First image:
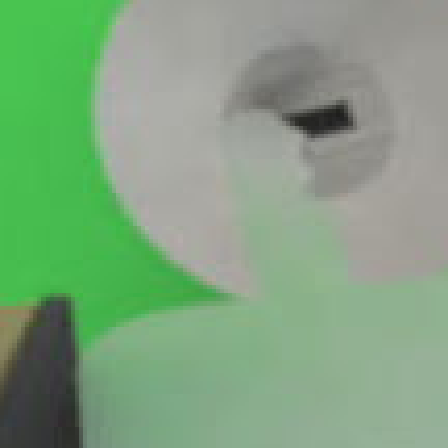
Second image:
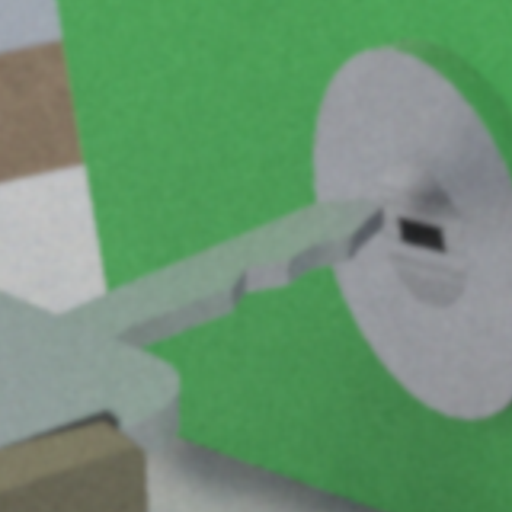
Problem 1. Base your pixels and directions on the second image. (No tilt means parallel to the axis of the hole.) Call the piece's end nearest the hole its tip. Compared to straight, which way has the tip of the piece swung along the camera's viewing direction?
Away from the camera

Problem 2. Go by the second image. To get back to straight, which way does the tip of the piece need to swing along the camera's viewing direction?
Toward the camera

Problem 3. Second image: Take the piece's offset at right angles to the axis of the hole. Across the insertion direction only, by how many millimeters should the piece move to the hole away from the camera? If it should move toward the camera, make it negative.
-2 mm

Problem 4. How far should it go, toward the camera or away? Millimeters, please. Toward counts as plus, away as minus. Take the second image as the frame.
+2 mm

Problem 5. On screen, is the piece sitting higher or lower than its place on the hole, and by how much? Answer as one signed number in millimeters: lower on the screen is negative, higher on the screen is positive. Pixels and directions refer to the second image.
+3 mm

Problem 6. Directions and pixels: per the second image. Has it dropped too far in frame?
No

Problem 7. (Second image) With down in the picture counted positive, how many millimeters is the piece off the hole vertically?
-3 mm

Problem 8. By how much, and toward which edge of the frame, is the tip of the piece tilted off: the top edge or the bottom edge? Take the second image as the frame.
3° toward the top edge

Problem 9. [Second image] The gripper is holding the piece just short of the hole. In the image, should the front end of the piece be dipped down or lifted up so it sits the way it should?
down

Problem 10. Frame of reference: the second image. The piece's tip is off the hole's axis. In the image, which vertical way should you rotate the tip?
Down

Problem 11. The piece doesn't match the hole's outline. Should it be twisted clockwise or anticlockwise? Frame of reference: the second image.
anticlockwise

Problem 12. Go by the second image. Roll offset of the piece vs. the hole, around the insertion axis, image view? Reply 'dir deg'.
cw 14

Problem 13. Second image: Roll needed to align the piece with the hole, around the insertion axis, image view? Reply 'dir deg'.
ccw 14
